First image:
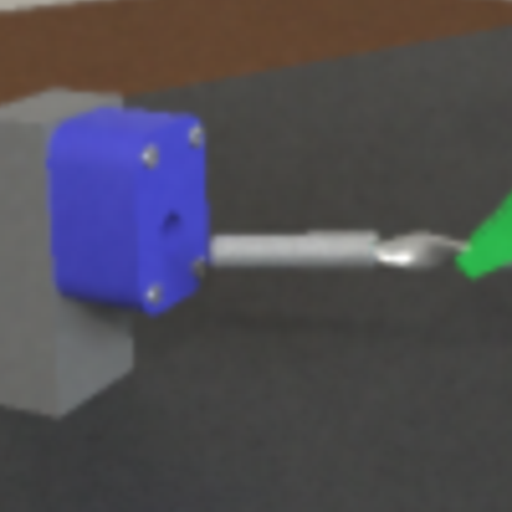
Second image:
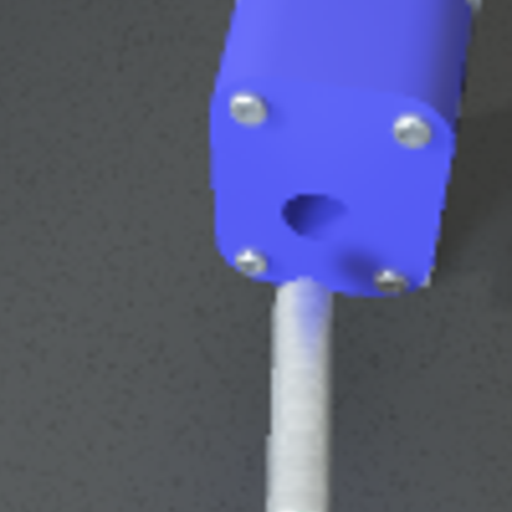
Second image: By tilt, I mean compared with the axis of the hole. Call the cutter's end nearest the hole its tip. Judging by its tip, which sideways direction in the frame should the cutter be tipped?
Right
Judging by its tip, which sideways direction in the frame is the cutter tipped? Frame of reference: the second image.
Left
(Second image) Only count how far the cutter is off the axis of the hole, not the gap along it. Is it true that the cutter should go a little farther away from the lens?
No
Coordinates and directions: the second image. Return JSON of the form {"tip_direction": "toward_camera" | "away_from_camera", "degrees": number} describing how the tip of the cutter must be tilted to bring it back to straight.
{"tip_direction": "toward_camera", "degrees": 6.7}
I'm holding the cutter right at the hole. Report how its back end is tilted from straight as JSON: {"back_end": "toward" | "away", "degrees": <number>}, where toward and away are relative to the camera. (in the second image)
{"back_end": "toward", "degrees": 6.7}
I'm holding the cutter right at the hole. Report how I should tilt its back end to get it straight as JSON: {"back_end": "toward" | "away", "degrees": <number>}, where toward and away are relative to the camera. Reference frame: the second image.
{"back_end": "away", "degrees": 6.7}
